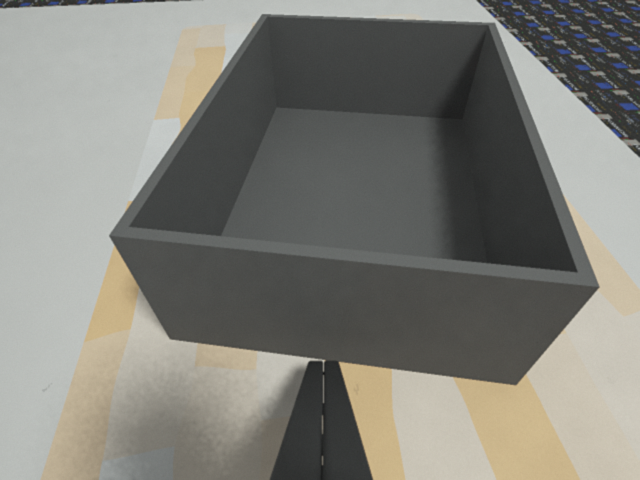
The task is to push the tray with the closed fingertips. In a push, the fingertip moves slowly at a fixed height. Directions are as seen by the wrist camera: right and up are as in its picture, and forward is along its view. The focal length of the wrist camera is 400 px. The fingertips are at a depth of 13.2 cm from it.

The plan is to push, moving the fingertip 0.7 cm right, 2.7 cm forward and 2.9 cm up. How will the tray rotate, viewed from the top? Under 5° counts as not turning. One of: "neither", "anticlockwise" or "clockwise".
neither

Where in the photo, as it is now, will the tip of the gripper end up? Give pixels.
(340, 270)

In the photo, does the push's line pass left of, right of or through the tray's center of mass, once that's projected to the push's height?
Through it

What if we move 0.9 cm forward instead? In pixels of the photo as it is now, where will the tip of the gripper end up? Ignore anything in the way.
(324, 357)

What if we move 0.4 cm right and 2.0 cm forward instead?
(332, 348)
